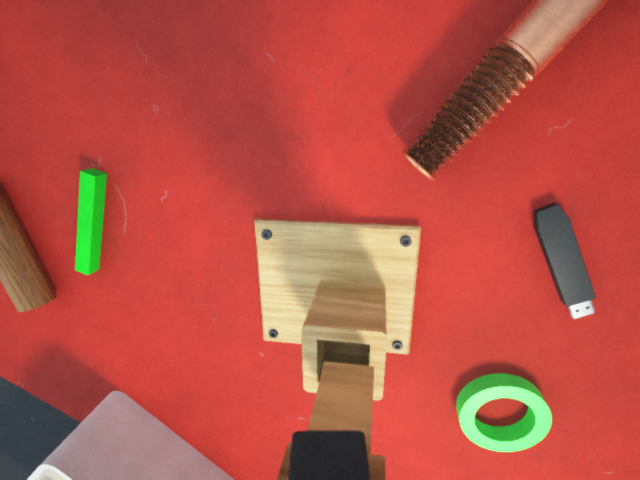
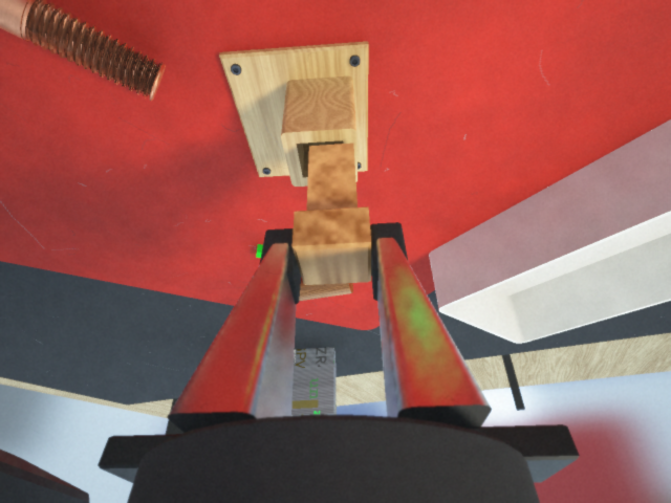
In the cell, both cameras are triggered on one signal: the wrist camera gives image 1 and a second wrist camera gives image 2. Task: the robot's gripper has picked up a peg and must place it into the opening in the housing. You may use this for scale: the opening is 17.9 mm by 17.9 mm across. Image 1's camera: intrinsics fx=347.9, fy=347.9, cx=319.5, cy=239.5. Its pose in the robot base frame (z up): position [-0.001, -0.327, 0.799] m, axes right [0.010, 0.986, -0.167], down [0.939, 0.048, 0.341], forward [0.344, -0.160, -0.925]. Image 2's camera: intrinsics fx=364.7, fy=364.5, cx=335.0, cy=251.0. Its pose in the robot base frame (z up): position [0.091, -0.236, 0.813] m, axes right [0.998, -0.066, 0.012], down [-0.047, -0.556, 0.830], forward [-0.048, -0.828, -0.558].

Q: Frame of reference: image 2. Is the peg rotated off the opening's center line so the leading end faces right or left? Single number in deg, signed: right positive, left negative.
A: 0
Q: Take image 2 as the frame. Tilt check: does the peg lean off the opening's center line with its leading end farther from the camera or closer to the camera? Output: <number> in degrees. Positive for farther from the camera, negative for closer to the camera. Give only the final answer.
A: 0
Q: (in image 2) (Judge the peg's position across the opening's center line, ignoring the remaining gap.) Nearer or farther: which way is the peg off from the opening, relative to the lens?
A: Nearer
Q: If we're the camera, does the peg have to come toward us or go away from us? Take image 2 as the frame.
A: away from us
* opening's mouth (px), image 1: (342, 363)
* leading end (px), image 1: (348, 383)
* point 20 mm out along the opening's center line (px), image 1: (335, 410)
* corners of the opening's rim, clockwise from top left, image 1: (316, 339), (370, 344), (368, 387), (317, 381)
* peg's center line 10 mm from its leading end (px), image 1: (345, 407)
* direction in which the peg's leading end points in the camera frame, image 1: [0.17, -0.34, 0.92]
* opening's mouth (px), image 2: (321, 160)
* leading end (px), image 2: (333, 161)
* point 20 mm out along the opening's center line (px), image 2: (321, 197)
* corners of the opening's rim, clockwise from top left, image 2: (296, 143), (343, 140), (345, 175), (302, 177)
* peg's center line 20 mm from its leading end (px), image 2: (333, 200)
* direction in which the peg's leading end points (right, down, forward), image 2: [-0.01, -0.83, 0.55]
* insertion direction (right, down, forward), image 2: [-0.01, -0.83, 0.56]
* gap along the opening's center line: 3.9 mm
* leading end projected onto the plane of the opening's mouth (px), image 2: (333, 154)
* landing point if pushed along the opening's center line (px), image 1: (349, 375)
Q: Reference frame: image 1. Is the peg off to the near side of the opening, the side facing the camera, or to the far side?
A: far
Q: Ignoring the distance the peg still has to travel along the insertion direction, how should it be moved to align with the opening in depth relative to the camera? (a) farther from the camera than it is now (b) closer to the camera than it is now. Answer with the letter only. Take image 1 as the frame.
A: b
